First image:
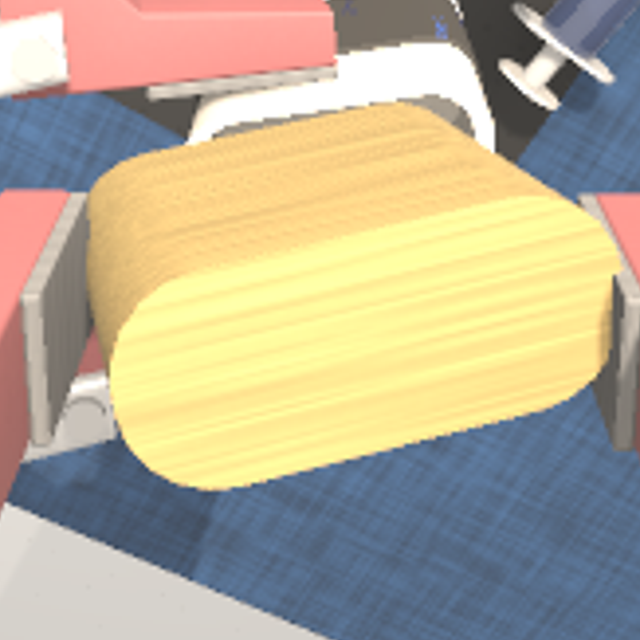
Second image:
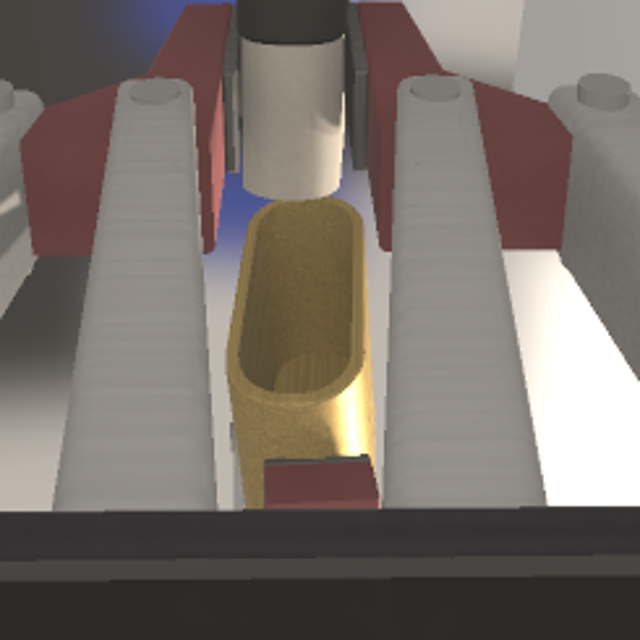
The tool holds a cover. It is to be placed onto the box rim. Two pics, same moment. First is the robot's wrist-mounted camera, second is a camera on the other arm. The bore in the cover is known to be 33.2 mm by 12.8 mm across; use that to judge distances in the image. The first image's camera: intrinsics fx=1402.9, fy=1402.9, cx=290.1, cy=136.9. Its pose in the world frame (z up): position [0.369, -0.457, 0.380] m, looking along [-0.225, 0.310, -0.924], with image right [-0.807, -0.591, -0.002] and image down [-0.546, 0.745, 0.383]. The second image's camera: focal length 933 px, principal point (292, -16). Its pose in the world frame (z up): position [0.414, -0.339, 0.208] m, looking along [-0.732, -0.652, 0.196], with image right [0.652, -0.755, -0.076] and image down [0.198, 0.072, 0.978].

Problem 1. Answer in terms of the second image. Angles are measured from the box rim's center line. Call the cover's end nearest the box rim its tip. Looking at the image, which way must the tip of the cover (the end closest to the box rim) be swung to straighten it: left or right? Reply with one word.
right
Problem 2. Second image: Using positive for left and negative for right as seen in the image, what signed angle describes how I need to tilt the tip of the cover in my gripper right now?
-4.4°
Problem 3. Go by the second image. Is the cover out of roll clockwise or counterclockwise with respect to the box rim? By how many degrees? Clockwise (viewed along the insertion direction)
clockwise, 0.5 deg
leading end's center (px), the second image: (300, 283)
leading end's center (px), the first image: (277, 211)
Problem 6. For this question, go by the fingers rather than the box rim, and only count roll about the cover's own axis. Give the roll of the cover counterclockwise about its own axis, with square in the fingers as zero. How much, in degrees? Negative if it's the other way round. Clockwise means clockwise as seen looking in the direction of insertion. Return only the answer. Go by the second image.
9.2
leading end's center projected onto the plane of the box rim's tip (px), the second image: (300, 165)
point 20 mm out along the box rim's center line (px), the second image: (297, 297)
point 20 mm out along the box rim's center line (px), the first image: (338, 230)
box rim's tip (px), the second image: (298, 149)
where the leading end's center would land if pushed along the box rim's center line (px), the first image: (283, 156)
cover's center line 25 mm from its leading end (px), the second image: (313, 429)
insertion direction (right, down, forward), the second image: [0.00, -0.98, -0.18]
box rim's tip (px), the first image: (338, 155)
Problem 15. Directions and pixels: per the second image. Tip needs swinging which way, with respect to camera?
Away from the camera.
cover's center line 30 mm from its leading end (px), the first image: (363, 325)
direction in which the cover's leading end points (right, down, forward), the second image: [-0.08, -0.91, -0.41]
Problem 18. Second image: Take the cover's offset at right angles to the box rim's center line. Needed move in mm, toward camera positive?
-5.5 mm
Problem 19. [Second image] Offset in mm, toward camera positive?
5.5 mm
